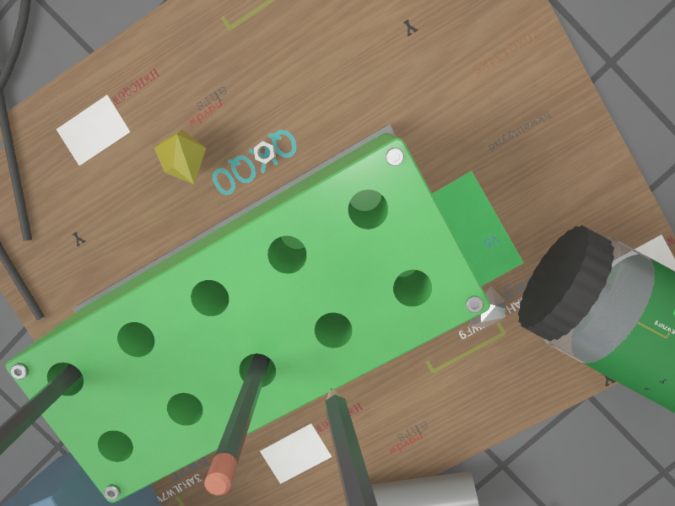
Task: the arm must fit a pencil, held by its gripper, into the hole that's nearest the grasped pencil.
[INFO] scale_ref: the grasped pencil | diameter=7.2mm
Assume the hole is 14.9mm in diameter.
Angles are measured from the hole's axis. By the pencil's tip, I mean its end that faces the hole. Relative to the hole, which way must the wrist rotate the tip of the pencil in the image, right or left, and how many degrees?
Right, 9 degrees

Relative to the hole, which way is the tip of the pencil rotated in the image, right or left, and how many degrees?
Left, 9 degrees

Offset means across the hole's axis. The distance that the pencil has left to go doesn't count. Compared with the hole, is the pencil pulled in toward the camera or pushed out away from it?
Pushed out

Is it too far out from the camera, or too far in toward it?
Too far out from the camera, 5.2 mm.
